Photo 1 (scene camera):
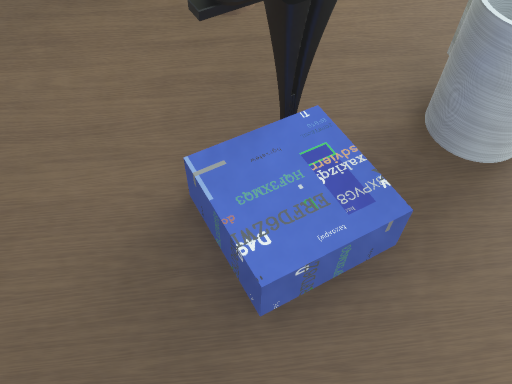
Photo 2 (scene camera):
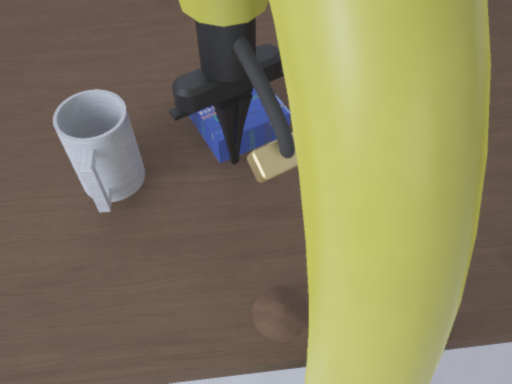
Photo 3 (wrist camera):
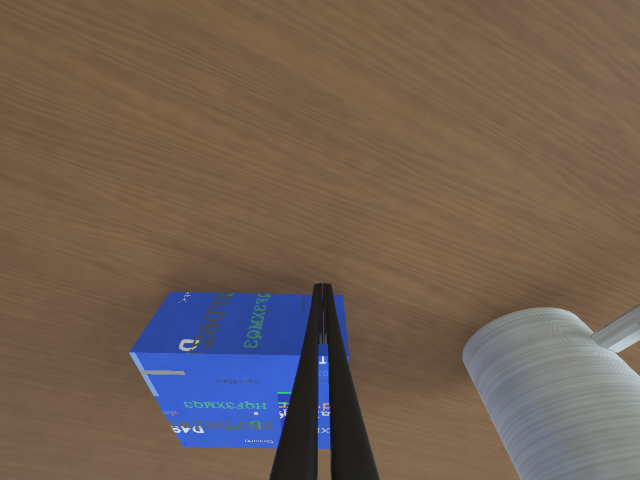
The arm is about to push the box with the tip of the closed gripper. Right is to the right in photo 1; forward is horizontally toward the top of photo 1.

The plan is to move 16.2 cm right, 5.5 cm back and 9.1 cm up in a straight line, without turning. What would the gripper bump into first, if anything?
The box
